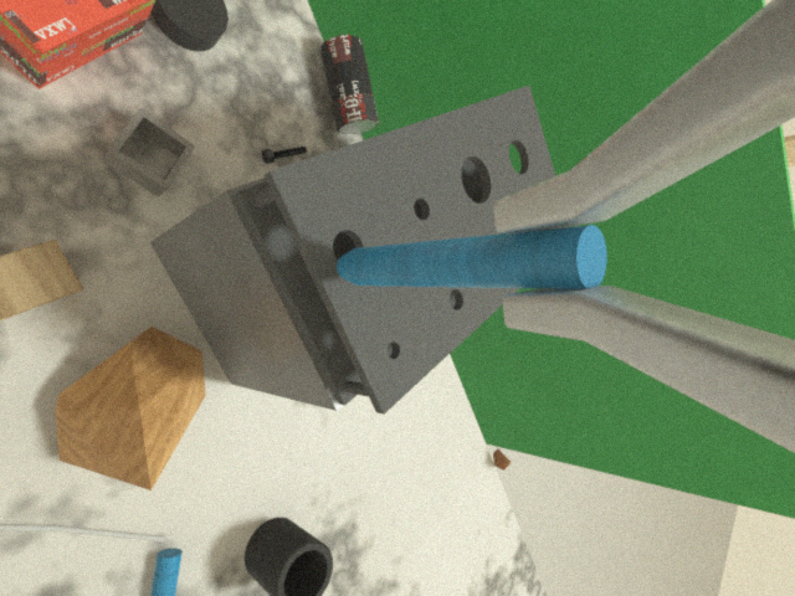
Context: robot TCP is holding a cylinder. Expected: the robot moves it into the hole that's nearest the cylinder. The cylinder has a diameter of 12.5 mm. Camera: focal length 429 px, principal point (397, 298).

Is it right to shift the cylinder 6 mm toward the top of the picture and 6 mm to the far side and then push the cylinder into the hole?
No. Tilt the cylinder's back end 5 deg toward the top of the picture and 2 deg to the far side, pivoting on its tip. Then make that move, and push it straight in.

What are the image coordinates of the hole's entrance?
(348, 248)

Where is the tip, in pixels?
(347, 267)

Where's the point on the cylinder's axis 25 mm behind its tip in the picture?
(393, 265)

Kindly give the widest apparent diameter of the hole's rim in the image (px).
38 px

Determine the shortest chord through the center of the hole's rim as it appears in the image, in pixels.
30 px

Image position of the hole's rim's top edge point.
(344, 230)

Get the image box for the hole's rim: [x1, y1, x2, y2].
[333, 229, 363, 267]

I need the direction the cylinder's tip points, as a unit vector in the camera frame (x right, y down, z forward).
[-0.65, -0.03, 0.76]

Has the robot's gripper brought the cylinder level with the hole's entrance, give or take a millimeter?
No

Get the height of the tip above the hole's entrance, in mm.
4 mm

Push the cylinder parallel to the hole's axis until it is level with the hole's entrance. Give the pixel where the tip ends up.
(340, 268)

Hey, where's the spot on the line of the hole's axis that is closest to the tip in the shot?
(355, 246)
